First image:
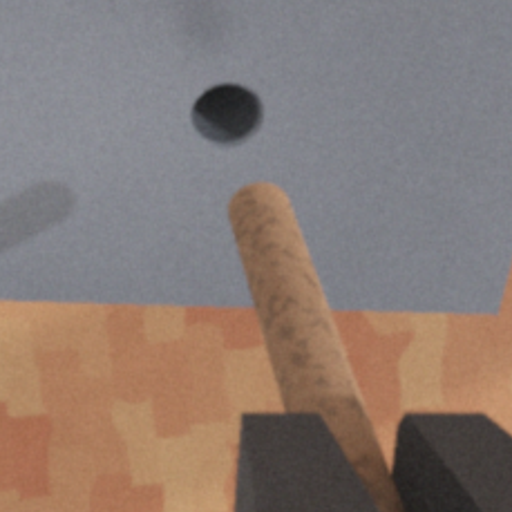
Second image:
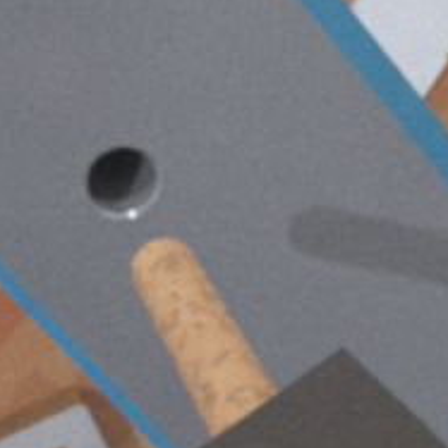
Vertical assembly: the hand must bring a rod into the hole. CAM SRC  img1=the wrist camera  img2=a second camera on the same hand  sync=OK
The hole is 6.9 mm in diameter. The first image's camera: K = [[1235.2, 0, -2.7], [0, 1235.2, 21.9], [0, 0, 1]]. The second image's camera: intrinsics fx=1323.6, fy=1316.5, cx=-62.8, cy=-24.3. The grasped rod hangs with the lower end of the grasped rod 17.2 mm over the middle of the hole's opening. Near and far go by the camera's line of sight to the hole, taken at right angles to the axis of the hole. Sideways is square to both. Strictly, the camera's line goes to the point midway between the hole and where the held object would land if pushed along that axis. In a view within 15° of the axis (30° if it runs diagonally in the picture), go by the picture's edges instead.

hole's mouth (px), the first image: (225, 115)
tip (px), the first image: (258, 208)
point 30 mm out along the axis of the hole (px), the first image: (288, 308)
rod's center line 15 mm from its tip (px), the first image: (295, 320)
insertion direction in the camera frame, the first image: [0.00, -0.44, 0.90]
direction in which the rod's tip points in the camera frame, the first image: [0.00, -0.44, 0.90]
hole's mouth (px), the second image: (122, 182)
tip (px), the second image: (163, 268)
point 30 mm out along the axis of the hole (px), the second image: (213, 340)
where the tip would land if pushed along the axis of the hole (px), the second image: (117, 187)
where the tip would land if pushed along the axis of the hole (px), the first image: (226, 110)
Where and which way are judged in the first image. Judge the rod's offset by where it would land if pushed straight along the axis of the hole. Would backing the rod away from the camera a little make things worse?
No
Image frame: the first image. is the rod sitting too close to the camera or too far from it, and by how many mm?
too close to the camera, 0.6 mm
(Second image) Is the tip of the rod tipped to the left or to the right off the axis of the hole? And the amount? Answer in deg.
0 deg
